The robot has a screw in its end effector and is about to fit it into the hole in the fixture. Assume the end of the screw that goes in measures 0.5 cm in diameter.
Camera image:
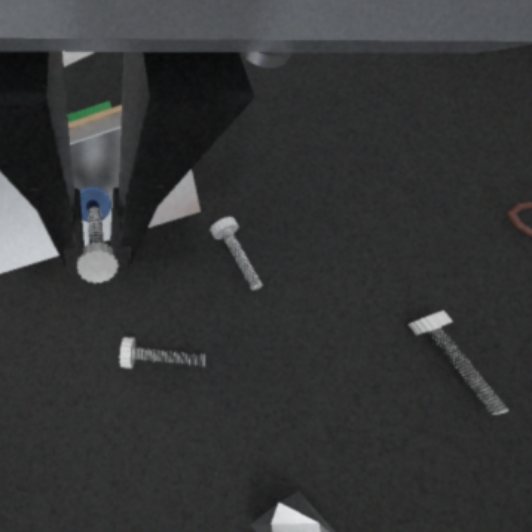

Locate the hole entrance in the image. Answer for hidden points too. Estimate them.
(92, 206)

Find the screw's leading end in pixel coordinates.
(94, 212)

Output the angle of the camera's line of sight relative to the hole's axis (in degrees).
23 deg

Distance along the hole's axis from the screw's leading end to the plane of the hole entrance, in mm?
6.4 mm

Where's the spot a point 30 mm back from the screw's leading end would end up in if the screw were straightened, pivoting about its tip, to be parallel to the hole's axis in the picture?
(96, 254)

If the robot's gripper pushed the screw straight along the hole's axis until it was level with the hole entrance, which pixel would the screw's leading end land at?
(94, 205)

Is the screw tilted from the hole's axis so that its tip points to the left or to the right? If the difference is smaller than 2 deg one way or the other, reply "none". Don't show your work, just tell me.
none

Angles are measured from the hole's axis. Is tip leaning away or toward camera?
toward
